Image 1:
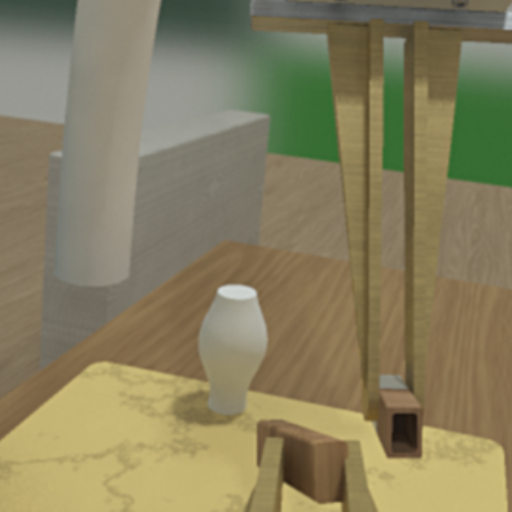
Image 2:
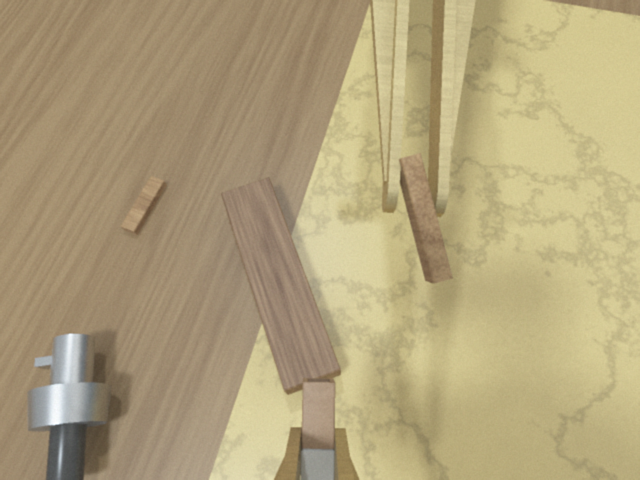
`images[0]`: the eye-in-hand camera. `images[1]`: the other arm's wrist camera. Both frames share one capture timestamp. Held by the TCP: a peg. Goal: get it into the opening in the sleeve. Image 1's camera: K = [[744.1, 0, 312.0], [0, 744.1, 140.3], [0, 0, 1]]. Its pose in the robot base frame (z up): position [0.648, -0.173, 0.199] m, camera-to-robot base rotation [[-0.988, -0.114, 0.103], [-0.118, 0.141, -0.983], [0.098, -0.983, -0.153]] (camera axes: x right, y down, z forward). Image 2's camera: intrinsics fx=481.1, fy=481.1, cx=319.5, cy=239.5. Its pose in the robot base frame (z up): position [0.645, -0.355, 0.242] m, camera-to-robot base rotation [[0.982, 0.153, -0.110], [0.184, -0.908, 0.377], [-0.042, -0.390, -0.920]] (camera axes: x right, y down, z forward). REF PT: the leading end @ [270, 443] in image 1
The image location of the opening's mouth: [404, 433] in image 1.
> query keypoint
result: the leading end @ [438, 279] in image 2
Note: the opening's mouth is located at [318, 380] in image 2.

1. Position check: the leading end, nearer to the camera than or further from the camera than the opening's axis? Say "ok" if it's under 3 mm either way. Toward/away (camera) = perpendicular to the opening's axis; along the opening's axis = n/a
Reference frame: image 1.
Nearer
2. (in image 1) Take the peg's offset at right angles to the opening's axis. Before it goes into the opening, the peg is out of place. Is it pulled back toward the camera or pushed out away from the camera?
Pulled back
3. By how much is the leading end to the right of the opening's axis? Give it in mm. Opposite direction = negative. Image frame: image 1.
-28.5
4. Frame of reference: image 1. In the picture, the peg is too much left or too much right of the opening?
Too much left
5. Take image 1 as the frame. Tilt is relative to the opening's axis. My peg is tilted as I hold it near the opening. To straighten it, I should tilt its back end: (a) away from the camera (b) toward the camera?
a
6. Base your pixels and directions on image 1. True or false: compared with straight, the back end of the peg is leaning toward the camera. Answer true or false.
true
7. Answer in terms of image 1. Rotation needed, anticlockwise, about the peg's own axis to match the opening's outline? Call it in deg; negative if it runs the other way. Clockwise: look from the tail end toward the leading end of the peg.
0.0
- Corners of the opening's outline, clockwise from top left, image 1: [392, 412], [417, 412], [417, 453], [391, 453]
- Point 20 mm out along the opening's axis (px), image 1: [421, 464]
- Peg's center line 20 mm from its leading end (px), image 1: [303, 458]
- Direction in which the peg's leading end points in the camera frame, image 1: [-0.33, 0.24, 0.91]
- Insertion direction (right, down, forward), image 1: [-0.06, 0.06, 1.00]
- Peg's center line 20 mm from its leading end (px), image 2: [420, 208]
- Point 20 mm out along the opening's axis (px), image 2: [319, 307]
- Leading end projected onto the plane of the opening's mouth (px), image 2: [441, 384]
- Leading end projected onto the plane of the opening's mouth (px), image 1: [270, 402]
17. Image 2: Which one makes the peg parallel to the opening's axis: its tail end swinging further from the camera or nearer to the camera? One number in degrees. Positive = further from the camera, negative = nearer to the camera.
13.7
